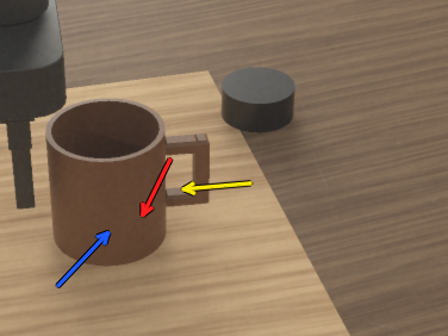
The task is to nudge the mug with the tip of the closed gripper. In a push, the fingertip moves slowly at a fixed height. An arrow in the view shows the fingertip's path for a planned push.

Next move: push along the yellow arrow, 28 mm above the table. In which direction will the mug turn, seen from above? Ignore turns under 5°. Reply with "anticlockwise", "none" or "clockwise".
none

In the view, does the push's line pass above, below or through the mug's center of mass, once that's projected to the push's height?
Through it

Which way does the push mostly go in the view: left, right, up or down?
left
